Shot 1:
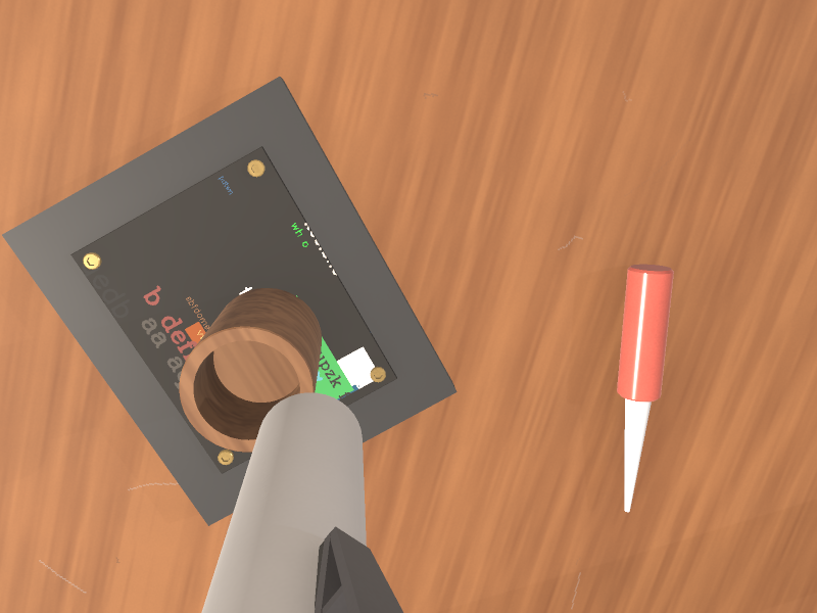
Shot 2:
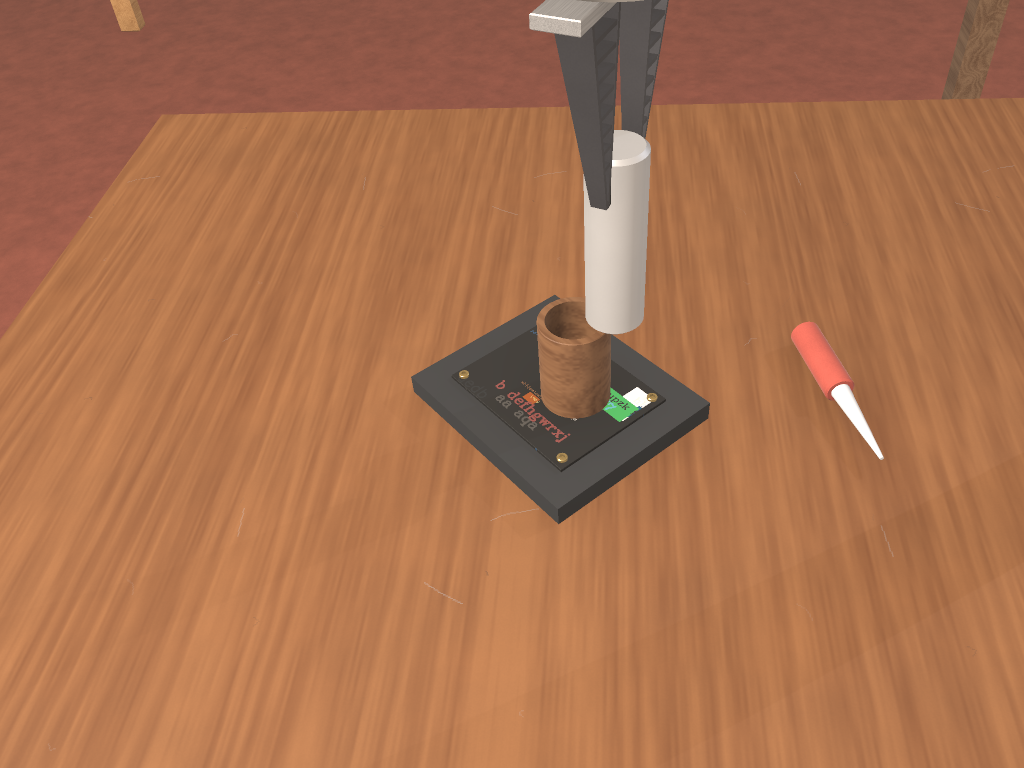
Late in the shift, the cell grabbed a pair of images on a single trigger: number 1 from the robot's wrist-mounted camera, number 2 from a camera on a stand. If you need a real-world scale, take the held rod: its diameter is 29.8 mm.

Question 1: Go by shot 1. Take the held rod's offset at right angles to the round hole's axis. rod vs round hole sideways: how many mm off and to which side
21.4 mm, right
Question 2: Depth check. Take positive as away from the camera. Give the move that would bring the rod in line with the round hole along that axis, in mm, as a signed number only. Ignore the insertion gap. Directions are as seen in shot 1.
-6.7
